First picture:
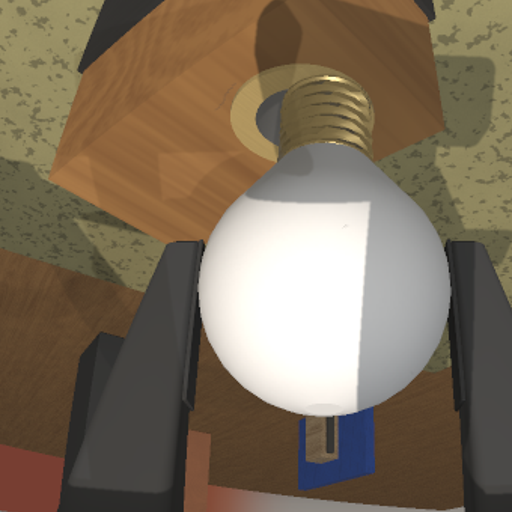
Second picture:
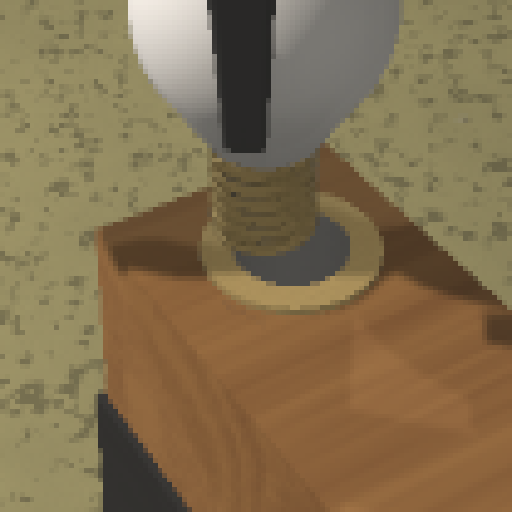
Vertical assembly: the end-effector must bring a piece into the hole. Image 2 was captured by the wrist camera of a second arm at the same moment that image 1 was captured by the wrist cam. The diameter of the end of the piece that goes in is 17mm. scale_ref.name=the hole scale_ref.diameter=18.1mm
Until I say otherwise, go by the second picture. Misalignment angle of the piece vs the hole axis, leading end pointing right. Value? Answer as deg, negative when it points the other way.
0
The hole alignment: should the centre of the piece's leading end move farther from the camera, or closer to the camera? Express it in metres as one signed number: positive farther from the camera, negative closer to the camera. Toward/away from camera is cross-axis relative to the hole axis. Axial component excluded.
-0.0050
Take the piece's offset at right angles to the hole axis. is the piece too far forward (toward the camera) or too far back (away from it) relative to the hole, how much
too far back, 5.0 mm
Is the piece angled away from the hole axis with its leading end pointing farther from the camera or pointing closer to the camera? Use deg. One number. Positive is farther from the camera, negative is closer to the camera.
0
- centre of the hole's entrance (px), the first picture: (302, 121)
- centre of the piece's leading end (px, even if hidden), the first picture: (325, 104)
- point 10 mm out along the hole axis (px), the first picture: (300, 160)
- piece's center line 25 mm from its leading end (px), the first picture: (325, 213)
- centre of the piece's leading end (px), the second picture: (263, 223)
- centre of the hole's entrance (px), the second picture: (291, 245)
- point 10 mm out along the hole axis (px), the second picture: (292, 194)
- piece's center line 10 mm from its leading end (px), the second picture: (263, 171)
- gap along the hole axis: 0.0002 m
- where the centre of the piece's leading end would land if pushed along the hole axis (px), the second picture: (263, 224)
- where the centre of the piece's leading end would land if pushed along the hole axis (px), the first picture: (325, 103)
